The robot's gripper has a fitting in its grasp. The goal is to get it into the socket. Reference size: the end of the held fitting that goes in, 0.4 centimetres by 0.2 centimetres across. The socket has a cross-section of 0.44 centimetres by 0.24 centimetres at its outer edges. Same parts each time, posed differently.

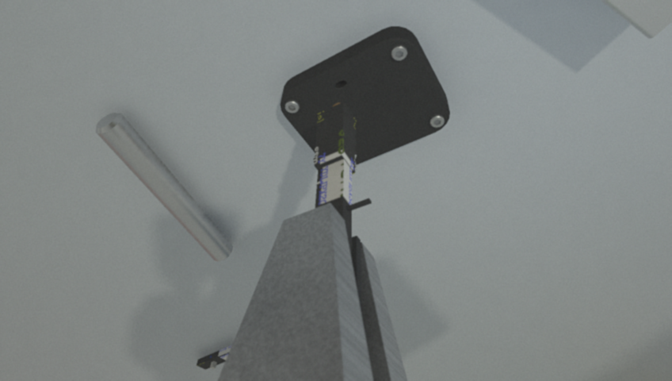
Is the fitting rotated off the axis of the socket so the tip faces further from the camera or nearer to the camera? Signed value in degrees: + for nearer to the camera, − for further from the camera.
-2
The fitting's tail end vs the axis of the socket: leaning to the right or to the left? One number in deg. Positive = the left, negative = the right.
-1
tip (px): x=337, y=105
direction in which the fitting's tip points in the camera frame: [0.03, -0.70, 0.72]

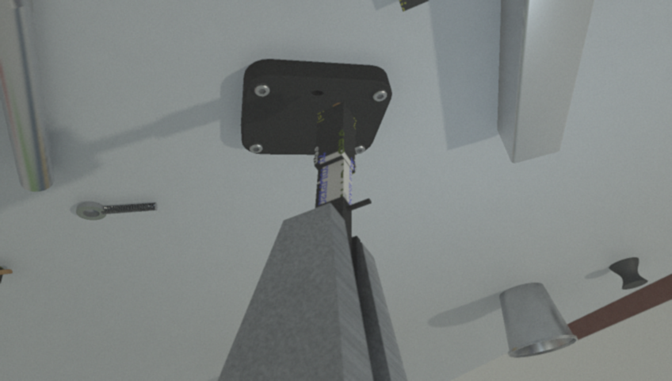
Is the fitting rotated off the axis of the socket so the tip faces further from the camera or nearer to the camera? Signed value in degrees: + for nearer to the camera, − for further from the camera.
-14
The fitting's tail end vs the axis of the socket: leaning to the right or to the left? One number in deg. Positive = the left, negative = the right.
8
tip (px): x=337, y=105
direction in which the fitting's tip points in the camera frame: [0.03, -0.70, 0.72]

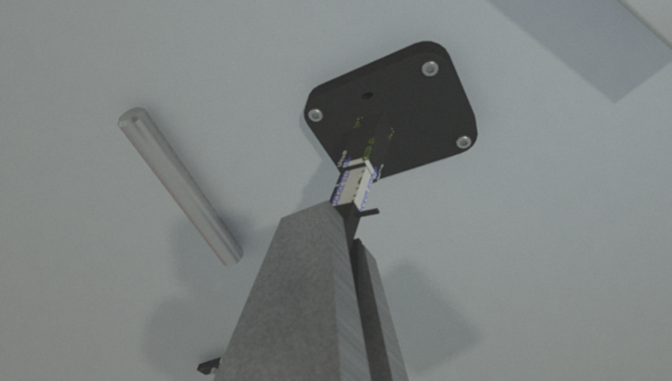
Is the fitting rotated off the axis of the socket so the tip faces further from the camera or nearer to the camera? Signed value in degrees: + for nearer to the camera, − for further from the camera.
0
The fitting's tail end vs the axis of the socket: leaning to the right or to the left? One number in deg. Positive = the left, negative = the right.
8
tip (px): x=379, y=114
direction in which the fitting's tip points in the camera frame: [0.26, -0.66, 0.71]

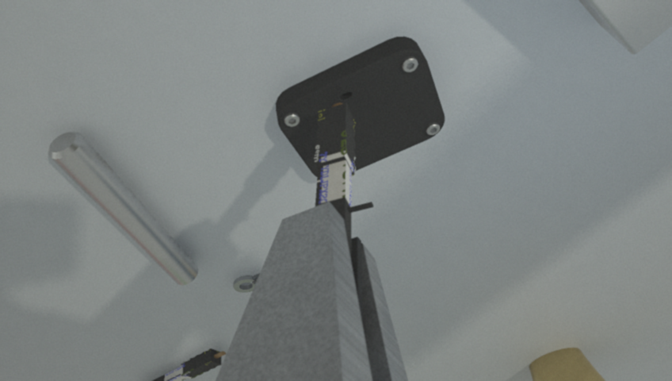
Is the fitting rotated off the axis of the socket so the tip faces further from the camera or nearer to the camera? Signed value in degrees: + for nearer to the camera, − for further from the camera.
-7
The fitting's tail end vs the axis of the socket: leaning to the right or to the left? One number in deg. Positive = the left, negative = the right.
11
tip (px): x=337, y=105
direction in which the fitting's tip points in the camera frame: [0.03, -0.70, 0.72]

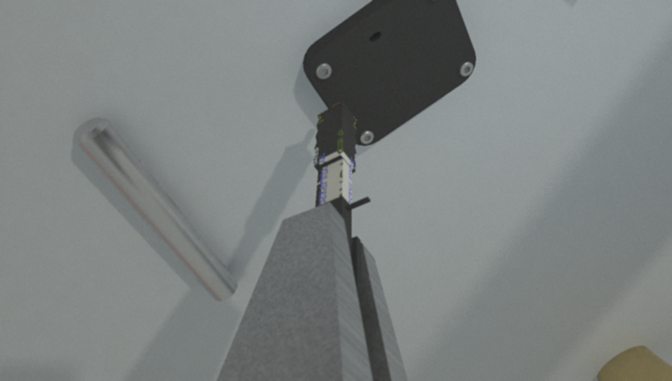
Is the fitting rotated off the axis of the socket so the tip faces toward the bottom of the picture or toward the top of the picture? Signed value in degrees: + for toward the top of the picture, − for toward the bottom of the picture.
7
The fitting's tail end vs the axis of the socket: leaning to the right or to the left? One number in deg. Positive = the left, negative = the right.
19
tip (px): x=337, y=105
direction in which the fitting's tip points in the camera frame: [0.03, -0.70, 0.72]

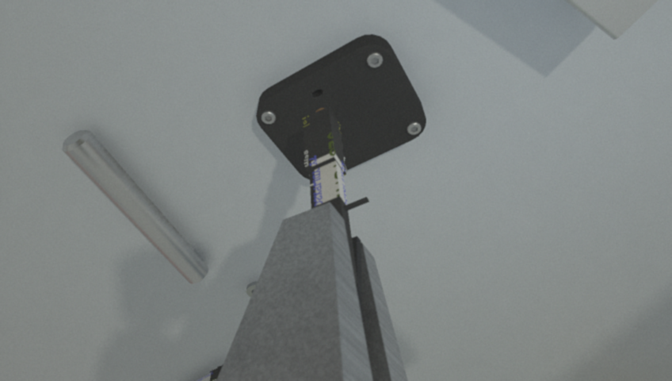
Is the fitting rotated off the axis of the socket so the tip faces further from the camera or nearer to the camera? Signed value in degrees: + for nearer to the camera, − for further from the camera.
0
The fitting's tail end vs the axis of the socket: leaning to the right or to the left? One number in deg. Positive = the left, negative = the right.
-3
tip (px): x=320, y=111
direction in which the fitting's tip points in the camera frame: [-0.07, -0.67, 0.74]

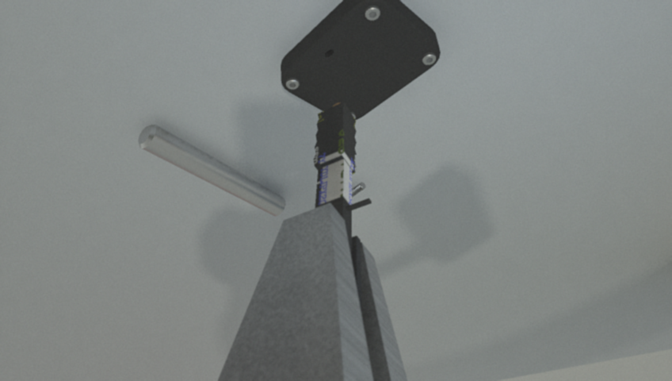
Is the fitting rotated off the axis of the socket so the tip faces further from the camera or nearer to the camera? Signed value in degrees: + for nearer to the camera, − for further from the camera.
-15
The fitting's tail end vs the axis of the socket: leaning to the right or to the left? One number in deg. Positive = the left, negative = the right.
4
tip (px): x=337, y=105
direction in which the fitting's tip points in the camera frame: [0.03, -0.70, 0.72]

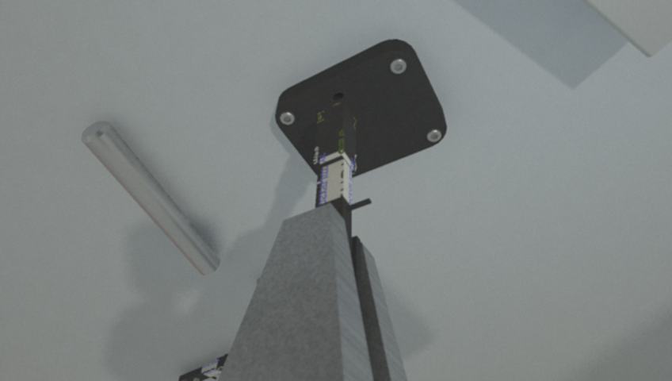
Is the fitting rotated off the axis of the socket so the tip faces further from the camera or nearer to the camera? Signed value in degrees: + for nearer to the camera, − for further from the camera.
0
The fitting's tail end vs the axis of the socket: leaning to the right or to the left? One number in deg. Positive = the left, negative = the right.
0
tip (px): x=337, y=105
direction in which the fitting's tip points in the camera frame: [0.03, -0.70, 0.72]
